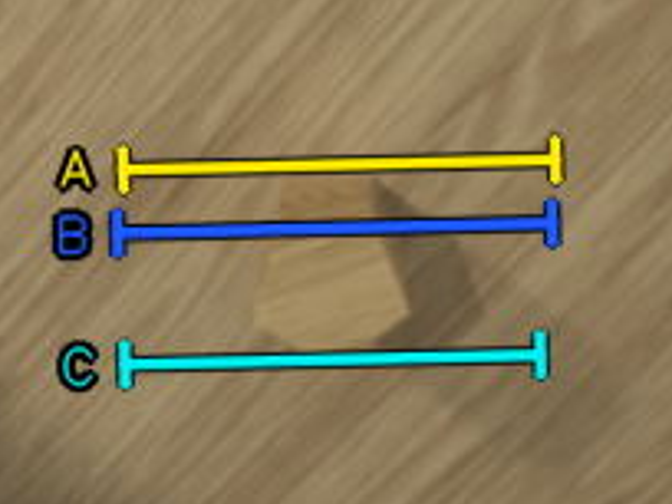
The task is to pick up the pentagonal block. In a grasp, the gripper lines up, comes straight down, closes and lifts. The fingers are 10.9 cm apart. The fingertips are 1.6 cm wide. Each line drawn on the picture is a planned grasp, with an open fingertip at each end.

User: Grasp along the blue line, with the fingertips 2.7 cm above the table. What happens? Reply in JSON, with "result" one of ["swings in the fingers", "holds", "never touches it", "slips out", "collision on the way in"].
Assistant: {"result": "holds"}
